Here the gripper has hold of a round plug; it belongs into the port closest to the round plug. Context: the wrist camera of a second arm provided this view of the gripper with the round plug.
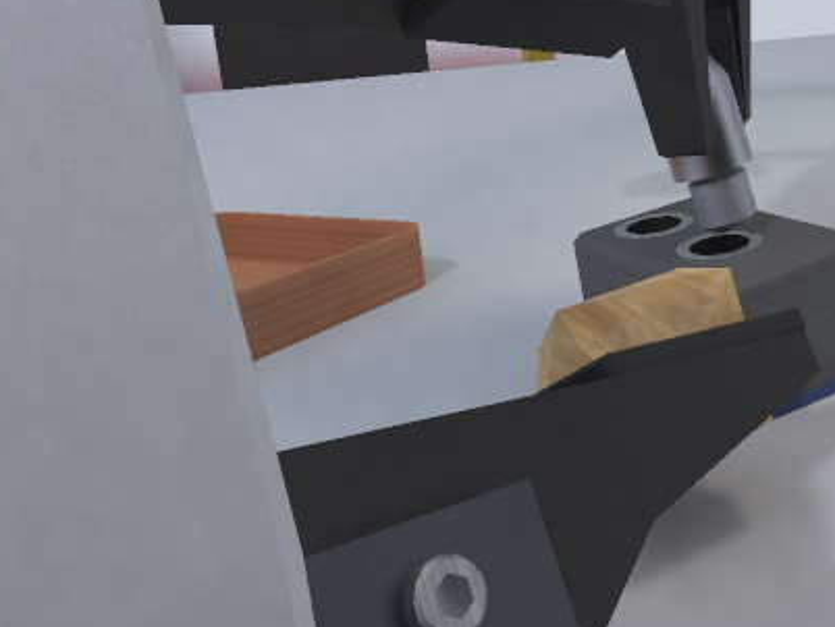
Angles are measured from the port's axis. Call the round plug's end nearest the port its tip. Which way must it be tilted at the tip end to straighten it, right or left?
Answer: left
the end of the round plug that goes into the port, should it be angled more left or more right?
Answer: left
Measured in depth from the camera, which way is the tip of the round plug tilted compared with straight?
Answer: Toward the camera
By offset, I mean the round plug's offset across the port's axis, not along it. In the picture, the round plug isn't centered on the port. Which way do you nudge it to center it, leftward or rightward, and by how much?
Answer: Leftward, 3.4 mm
